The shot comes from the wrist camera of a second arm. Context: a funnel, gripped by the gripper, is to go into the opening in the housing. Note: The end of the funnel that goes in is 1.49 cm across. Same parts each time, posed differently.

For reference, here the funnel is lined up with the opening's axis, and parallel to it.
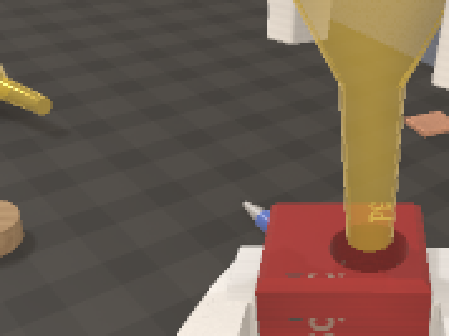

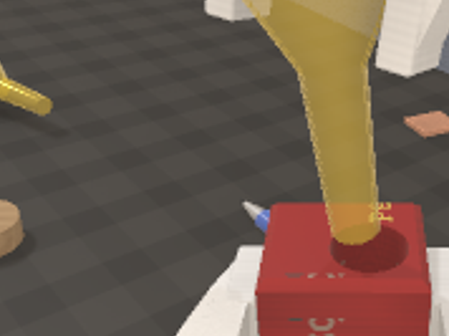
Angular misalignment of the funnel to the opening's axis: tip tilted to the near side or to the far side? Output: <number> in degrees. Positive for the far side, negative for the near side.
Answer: -1

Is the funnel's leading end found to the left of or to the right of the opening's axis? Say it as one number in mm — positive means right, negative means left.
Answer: -3.5

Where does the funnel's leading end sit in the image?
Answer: (355,229)

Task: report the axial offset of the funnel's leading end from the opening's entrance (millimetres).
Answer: 9.1

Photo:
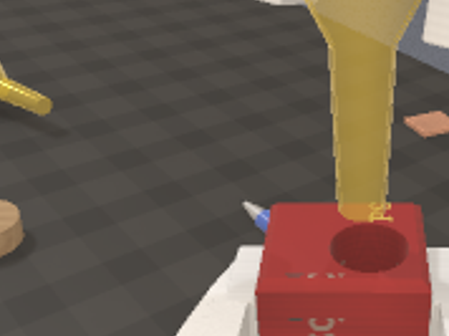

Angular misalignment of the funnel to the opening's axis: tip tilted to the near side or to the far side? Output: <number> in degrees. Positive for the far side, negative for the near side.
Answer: -1

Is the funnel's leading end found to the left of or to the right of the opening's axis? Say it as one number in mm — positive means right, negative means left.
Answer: -2.1

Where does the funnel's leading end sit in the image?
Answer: (361,207)

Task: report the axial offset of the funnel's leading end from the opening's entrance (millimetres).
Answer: 11.9

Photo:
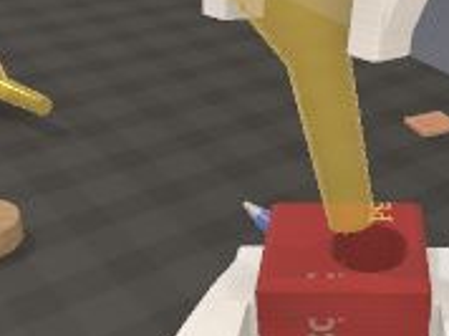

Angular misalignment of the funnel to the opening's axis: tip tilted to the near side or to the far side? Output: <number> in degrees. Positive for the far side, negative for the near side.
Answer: -7

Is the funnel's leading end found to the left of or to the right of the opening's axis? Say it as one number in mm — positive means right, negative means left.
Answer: -4.4

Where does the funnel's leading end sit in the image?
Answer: (352,221)

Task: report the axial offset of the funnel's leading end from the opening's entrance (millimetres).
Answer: 6.0
